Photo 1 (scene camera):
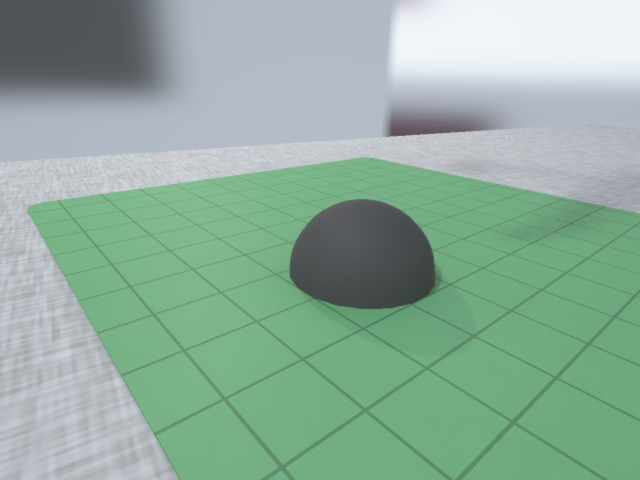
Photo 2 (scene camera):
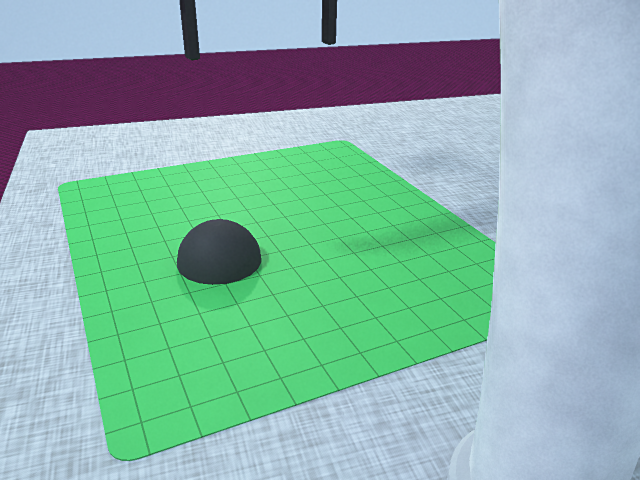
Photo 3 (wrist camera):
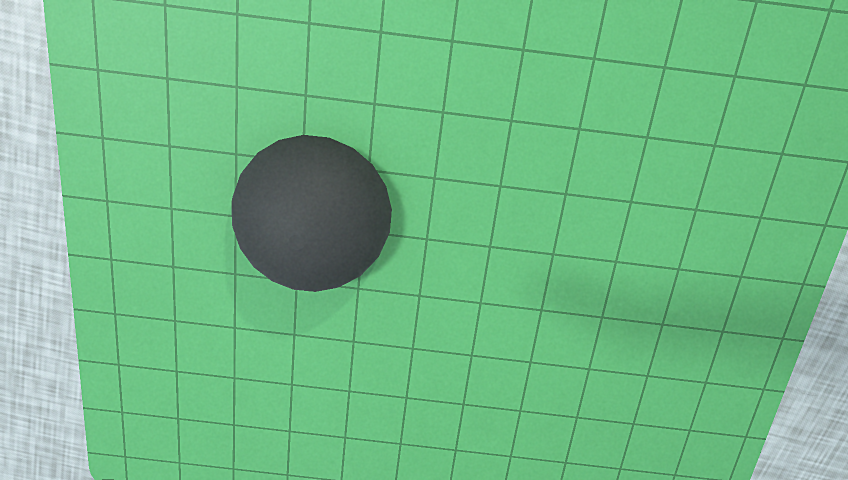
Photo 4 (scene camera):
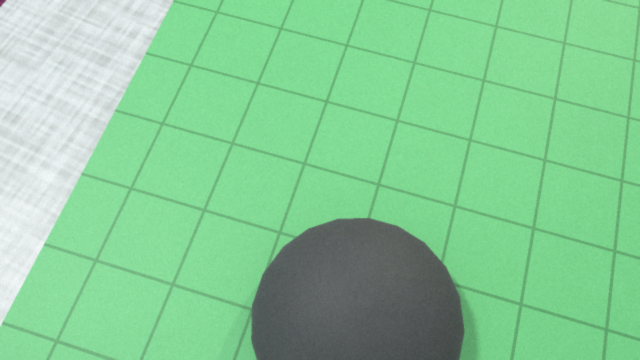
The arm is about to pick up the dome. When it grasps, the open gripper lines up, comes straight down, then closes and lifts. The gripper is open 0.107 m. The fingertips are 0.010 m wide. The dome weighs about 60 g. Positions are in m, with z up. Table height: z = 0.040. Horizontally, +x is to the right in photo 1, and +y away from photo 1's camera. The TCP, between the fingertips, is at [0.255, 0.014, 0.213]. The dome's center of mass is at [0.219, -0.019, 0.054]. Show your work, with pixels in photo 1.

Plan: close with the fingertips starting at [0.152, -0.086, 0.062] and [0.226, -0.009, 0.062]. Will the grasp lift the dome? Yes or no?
Open fingertips: [181, 296] and [375, 223]
Their height above the table: 0.022 m
Way in: a finger hits the dome at [380, 202].
Answer: No
